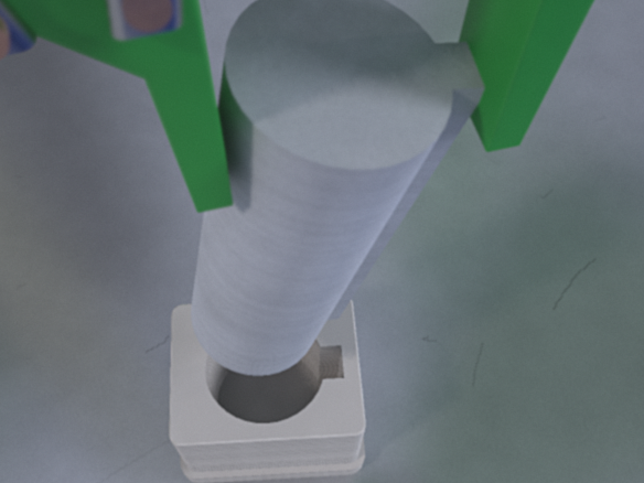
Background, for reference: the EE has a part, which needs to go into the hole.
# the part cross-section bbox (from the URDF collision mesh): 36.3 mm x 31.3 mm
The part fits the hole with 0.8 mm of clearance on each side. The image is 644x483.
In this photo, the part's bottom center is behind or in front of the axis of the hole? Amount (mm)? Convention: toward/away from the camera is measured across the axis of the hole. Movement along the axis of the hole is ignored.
Behind, 3.8 mm
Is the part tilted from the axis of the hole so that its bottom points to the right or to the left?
Left
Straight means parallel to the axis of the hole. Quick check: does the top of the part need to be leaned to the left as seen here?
Yes.
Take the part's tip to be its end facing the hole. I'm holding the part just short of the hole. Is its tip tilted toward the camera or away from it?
Away from the camera.
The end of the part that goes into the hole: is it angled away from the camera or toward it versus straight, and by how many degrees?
Away from the camera, 5°
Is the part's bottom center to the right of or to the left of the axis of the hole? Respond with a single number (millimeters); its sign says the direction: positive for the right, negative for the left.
-0.3
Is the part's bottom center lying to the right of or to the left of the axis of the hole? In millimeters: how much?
Left, 0.3 mm
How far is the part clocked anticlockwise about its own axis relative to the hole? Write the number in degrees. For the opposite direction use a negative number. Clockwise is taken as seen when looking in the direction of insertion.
10
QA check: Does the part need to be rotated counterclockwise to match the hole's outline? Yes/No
No
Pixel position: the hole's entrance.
(264, 366)
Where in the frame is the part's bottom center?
(255, 314)
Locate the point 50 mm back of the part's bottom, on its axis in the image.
(294, 202)
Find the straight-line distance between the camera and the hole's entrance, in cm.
18.5 cm
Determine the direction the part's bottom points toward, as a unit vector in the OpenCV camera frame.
[-0.17, 0.36, 0.92]
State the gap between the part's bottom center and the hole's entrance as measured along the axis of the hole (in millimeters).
23.7 mm
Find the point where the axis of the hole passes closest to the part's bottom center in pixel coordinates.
(258, 328)
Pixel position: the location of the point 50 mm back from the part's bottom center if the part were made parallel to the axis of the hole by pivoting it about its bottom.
(235, 187)
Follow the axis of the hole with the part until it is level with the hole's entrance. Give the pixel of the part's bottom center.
(261, 353)
